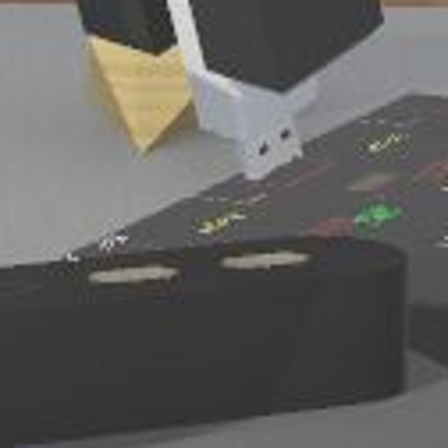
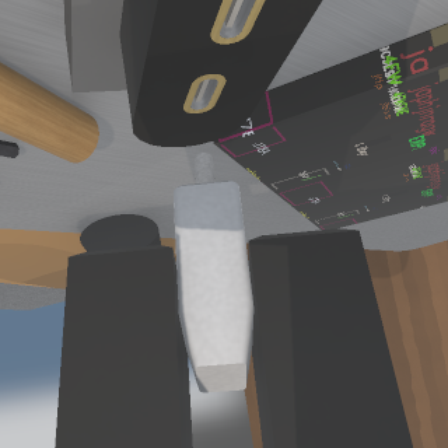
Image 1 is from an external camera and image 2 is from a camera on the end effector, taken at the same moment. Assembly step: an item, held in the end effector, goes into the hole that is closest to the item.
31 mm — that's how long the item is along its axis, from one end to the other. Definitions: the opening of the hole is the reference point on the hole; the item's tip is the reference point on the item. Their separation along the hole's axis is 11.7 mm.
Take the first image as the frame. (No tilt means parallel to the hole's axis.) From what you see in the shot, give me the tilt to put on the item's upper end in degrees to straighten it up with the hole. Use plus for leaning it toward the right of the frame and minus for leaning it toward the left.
12°
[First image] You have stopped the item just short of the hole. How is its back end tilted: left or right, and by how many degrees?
Left, 12°
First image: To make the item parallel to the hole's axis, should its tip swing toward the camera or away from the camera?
toward
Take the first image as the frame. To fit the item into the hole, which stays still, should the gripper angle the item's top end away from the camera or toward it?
Angle the top end 18 degrees away from the camera.
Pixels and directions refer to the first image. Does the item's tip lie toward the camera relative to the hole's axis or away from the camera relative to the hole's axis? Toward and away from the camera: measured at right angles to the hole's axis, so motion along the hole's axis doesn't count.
toward
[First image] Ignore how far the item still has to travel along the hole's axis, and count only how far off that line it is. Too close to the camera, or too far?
Too close.
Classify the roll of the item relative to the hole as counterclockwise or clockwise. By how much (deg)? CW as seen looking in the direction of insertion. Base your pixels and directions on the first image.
14 degrees counterclockwise
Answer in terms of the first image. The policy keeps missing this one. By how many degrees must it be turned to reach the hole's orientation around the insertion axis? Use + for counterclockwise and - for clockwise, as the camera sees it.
-14°
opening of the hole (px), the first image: [265, 260]
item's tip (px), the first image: [273, 164]
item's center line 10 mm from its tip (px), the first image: [254, 90]
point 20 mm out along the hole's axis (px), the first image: [266, 91]
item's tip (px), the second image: [204, 172]
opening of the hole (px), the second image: [203, 94]
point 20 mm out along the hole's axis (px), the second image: [225, 227]
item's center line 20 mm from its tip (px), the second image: [214, 295]
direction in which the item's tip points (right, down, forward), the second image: [-0.03, -0.87, 0.49]
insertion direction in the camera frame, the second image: [-0.14, -0.98, 0.14]
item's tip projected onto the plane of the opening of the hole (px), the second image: [192, 95]
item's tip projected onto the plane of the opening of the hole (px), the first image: [272, 263]
